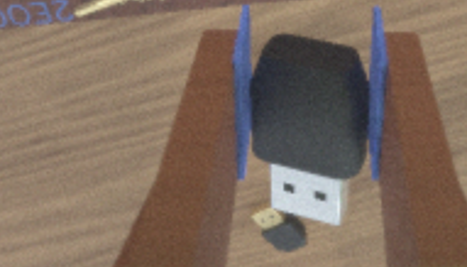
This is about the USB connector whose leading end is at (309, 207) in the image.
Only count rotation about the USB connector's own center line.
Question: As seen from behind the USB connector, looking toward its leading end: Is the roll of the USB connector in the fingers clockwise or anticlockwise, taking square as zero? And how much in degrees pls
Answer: 19 degrees clockwise
